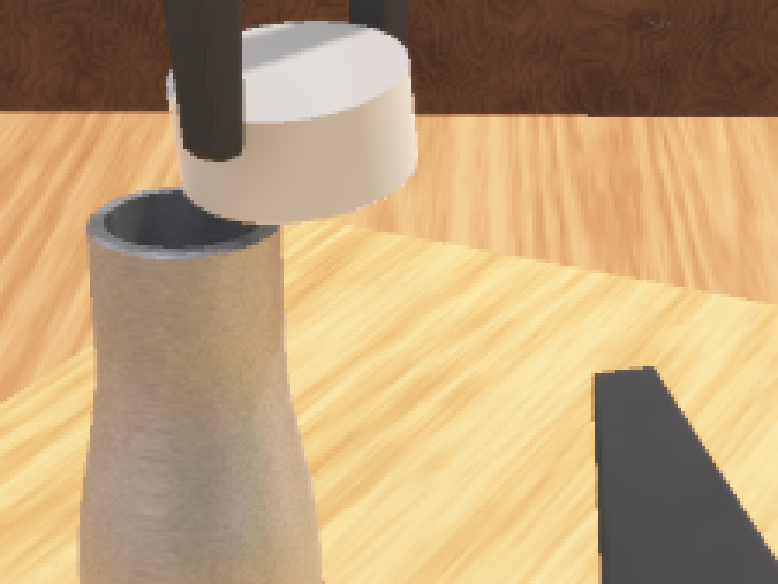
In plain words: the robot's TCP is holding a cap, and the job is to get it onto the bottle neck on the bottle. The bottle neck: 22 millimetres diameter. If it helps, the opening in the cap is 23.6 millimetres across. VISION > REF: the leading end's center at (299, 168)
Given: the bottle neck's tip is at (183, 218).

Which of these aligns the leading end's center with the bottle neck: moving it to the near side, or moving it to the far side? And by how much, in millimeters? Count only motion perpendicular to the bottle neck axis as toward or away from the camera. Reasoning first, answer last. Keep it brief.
Leading end at (299, 168), bottle neck at (183, 218)
Gap along the axis ≈ 5.3 mm
Pushed straight on, it lands at (300, 212)
Its miss has a component of 0.6 px to the far side
Scale that way ≈ 3.21 px/mm
Offset = 0.6 / 3.21 = 0.2 mm
So: 0.2 mm to the near side
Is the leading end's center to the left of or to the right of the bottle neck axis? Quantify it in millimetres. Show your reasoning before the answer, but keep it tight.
Leading end at (299, 168), bottle neck at (183, 218)
Gap along the axis ≈ 5.3 mm
Pushed straight on, it lands at (300, 212)
Its miss has a component of 116.9 px right
Scale that way ≈ 8.85 px/mm
Offset = 116.9 / 8.85 = 13.2 mm
So: 13.2 mm right
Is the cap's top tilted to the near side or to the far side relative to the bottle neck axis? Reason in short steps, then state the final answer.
If it were straight, the cap would be seen about 70° from end-on
It's seen about 64° from end-on
Its top leans 70 - 64 = 6° to the near side, so its leading end points to the far side
So: near side
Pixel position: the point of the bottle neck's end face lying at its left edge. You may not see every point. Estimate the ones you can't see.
(90, 221)
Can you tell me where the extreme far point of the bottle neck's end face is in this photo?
(184, 185)
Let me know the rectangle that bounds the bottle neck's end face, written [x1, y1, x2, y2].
[90, 185, 277, 253]
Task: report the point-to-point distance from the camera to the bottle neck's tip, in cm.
24.1 cm
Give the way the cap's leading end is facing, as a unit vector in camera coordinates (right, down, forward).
[0.11, 0.89, 0.45]
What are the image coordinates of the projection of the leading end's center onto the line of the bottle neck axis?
(181, 173)
